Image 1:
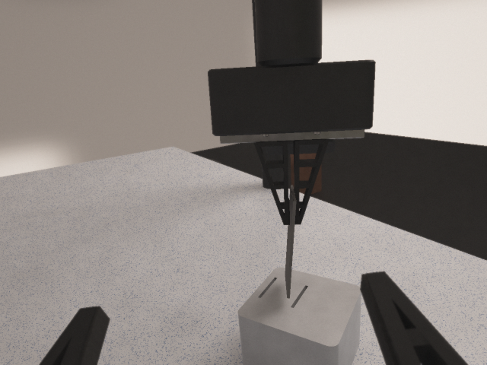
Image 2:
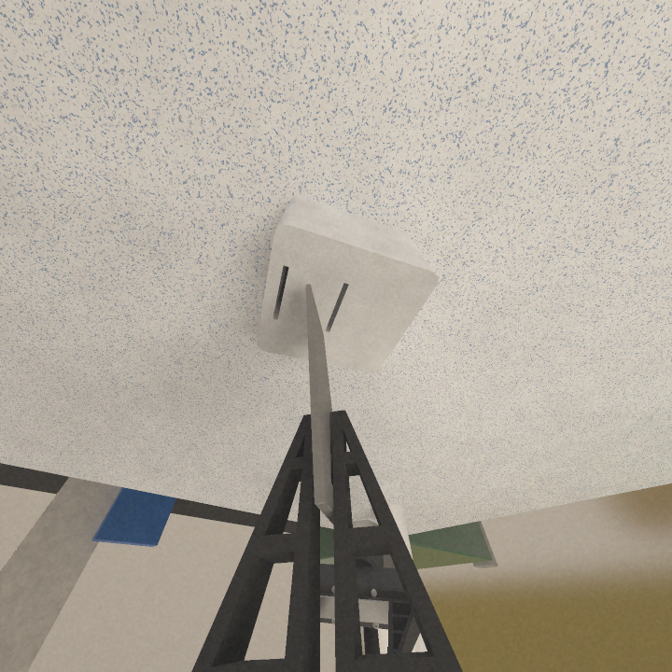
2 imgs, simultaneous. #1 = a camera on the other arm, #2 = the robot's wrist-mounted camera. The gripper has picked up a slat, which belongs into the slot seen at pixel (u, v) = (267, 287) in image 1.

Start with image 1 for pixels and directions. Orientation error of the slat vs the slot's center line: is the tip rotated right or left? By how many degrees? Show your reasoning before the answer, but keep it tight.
Tip at [287, 285]
50 mm back along its center line: [290, 230]
If it were straight, that would be at [284, 229]
The difference has a component of 5.7 px right
At about 1.34 px/mm, that's 5.7 / 1.34 = 4.3 mm
Its back end leans asin(4.3 / 50) = 5° that way, so its tip points left
Answer: left, 5°
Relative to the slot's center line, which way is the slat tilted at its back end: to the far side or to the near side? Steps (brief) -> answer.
Tip at [287, 285]
50 mm back along its center line: [290, 230]
If it were straight, that would be at [284, 229]
The difference has a component of 1.1 px to the near side
At about 0.58 px/mm, that's 1.1 / 0.58 = 1.9 mm
Its back end leans asin(1.9 / 50) = 2° that way, so its tip points to the far side
Answer: near side
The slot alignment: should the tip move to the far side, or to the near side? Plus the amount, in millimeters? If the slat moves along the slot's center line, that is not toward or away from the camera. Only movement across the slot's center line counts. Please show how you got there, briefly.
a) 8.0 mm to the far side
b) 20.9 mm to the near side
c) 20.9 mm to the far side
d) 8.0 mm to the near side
Image 1: tip at [287, 285], slot at [267, 287]
Image 2: tip at [315, 311], slot at [280, 295]
Let g be the gap along the axis, d the offset away from image 1's camera, and s the offset to the right in image 1
s ≈ 15.7 mm
In image 1 it looks 0.3 mm out along the axis: 0.82 g + 0.57 d - 0.02 s = 0.3
In image 2 it looks 2.6 mm out along the axis: 0.55 g - 0.72 d - 0.42 s = 2.6
Solving: g = 6.3 mm, d = -8.0 mm
Answer: a
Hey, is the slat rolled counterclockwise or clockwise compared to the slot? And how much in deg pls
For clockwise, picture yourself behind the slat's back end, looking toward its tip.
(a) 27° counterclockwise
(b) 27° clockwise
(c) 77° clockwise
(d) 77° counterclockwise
a
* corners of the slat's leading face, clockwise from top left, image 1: [284, 274], [287, 274], [289, 298], [286, 298]
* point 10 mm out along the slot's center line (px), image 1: [267, 276]
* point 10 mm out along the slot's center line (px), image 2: [276, 306]
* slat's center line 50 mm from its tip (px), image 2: [323, 404]
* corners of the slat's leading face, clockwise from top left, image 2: [305, 284], [310, 283], [323, 334], [319, 335]
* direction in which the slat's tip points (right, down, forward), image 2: [-0.11, -0.67, 0.73]
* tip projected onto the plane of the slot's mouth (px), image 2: [315, 304]
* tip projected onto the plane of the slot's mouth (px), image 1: [287, 292]
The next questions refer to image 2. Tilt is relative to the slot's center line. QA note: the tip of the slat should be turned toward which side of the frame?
Right
